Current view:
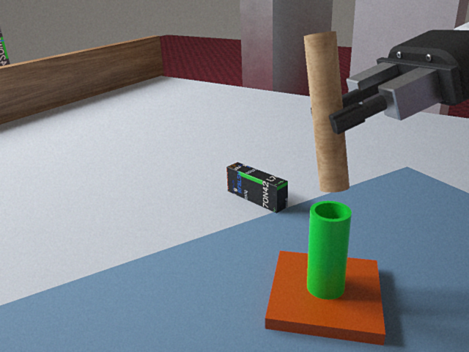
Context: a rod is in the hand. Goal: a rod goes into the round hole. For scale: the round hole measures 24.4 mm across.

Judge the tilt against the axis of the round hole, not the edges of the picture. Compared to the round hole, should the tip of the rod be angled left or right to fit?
Left.

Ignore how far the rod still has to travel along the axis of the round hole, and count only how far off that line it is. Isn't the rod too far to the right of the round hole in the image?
Yes

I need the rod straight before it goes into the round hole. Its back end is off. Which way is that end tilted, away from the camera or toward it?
Away from the camera.
